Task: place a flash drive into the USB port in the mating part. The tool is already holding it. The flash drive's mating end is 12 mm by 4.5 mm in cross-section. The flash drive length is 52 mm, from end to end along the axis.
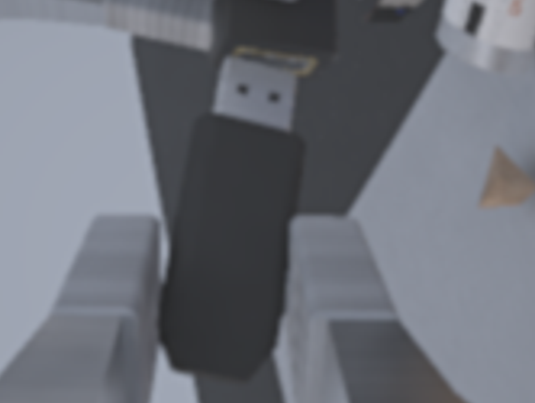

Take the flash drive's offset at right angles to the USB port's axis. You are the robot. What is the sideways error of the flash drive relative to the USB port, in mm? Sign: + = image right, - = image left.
-2 mm
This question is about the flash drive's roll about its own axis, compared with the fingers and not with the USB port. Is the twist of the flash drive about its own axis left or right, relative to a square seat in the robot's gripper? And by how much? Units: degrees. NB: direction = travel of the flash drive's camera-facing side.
Right, 13°
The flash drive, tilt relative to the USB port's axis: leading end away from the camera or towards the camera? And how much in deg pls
Away, 7°
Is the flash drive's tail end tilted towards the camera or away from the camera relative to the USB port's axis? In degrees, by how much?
Towards, 7°
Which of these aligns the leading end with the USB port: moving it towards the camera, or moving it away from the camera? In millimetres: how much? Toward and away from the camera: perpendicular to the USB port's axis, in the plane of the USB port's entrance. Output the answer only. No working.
Towards, 1 mm
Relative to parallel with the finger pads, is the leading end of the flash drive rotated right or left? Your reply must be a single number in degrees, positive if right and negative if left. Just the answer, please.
8
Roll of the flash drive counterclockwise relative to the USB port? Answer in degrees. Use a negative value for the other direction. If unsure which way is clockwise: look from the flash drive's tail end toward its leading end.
1
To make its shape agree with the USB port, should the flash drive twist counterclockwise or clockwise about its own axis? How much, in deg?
Clockwise, 1°
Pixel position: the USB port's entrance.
[272, 61]
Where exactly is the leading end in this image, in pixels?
[259, 70]
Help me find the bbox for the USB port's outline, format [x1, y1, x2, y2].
[233, 50, 312, 72]
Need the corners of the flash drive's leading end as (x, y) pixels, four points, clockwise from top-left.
[228, 54], [297, 73], [289, 84], [222, 67]
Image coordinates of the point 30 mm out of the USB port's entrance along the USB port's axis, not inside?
[270, 237]
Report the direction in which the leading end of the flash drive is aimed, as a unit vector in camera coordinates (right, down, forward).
[0.17, -0.94, 0.29]
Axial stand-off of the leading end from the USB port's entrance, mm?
1 mm
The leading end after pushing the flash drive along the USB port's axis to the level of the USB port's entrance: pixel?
[259, 63]
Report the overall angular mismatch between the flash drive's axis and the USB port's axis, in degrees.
10°
